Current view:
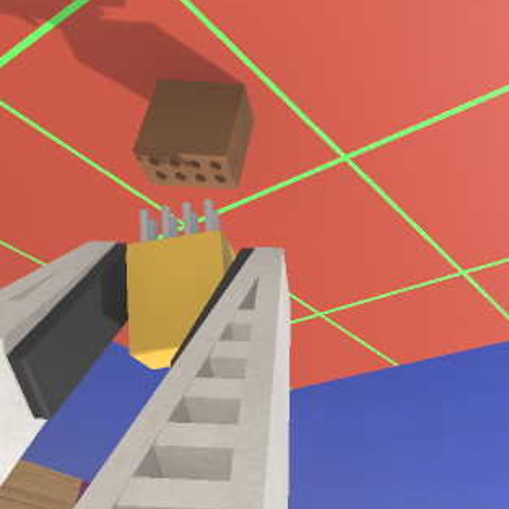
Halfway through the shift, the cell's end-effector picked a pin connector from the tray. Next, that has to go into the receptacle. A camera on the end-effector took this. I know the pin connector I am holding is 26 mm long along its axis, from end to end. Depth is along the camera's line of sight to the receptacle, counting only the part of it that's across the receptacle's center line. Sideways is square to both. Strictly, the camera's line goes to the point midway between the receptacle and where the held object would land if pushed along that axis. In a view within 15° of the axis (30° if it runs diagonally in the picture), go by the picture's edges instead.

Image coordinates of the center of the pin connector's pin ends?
(179, 211)
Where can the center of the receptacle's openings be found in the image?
(186, 170)
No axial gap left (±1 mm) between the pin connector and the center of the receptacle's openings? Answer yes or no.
No
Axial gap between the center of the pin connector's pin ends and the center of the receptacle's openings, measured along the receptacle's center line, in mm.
8 mm
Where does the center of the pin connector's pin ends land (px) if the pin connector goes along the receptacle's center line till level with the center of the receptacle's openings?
(190, 175)
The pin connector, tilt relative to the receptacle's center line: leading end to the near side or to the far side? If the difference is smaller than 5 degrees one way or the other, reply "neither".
neither
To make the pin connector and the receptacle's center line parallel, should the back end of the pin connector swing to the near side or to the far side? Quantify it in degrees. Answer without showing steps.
1 degree to the near side
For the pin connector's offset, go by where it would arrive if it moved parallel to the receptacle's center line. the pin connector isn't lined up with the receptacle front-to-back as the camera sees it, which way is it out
back, away from the camera
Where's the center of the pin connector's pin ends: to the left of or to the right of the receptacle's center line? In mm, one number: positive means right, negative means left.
1
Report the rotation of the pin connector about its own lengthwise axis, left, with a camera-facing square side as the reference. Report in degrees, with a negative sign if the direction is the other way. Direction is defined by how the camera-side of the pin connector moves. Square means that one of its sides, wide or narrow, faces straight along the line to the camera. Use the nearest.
18
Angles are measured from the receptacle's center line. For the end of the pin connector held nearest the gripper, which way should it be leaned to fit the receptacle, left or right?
left
